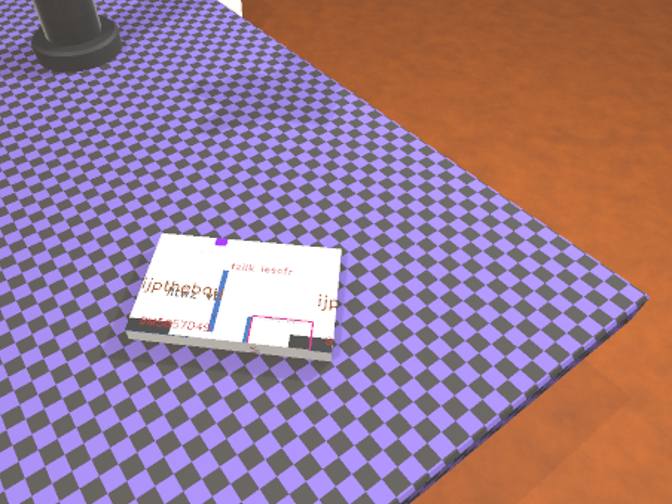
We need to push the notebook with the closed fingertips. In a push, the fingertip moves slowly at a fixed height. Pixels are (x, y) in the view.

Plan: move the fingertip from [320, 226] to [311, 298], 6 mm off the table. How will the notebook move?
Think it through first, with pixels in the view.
In the view, it goes mostly down.
The center of mass is at [239, 292].
The push's line passes right of the center of mass.
Pushing down, right of the center of mass, turns it clockwise.
Answer: It slides, and turns clockwise by about 30° (seen from above).
